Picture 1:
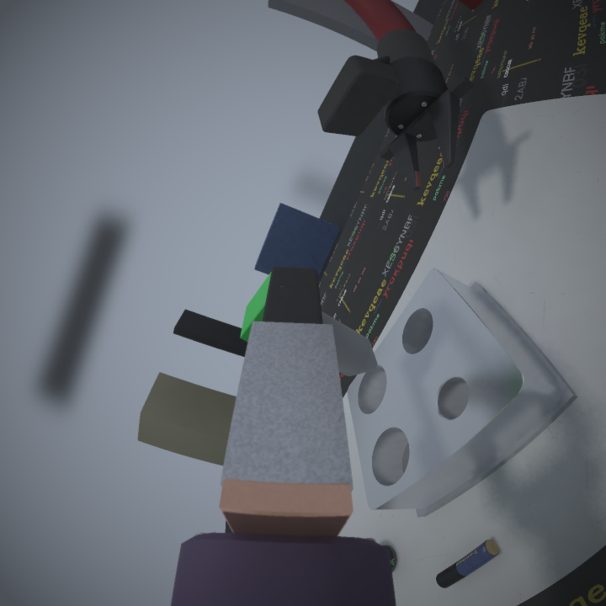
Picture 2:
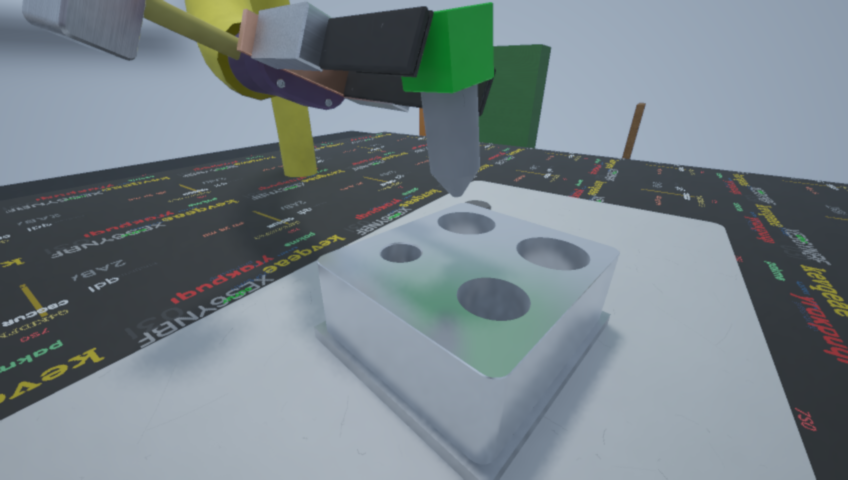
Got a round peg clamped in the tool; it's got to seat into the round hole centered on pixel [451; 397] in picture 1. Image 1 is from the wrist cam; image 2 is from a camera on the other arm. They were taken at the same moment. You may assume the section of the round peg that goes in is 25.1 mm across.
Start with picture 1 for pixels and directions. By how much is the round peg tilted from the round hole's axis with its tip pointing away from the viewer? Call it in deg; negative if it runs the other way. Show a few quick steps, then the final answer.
Tip at (373, 365)
50 mm back along its center line: (307, 330)
If it were straight, that would be at (298, 343)
The difference has a component of 3.3 px toward the viewer
At about 0.52 px/mm, that's 3.3 / 0.52 = 6.3 mm
Its back end leans asin(6.3 / 50) = 7° that way, so its tip points away from the viewer
Answer: +7
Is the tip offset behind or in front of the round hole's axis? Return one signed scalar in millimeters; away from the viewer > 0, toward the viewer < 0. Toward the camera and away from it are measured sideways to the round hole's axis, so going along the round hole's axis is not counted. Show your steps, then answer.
Picture 1: tip at (373, 365), round hole at (451, 397)
Picture 2: tip at (457, 194), round hole at (401, 251)
Let g be the gap along the axis, d the offset away from picture 1's camera, and s the offset downward in picture 1
s ≈ -6.6 mm
In picture 1 it looks 50.6 mm out along the axis: 0.69 g + 0.72 d + 0.02 s = 50.6
In picture 2 it looks 29.8 mm out along the axis: 0.88 g - 0.08 d + 0.46 s = 29.8
Solving: g = 40.2 mm, d = 31.9 mm
Answer: +31.9
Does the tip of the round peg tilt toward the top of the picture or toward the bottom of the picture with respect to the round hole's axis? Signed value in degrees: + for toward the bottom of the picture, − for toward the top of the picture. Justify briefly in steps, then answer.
Tip at (373, 365)
50 mm back along its center line: (307, 330)
If it were straight, that would be at (298, 343)
The difference has a component of 14.7 px toward the top of the picture
At about 1.84 px/mm, that's 14.7 / 1.84 = 8.0 mm
Its back end leans asin(8.0 / 50) = 9° that way, so its tip points toward the bottom of the picture
Answer: +9
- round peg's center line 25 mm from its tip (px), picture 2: (453, 149)
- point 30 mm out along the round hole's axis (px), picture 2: (400, 205)
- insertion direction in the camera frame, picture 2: [-0.01, 0.90, 0.44]
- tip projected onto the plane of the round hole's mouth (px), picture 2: (452, 260)
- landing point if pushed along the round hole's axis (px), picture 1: (422, 379)
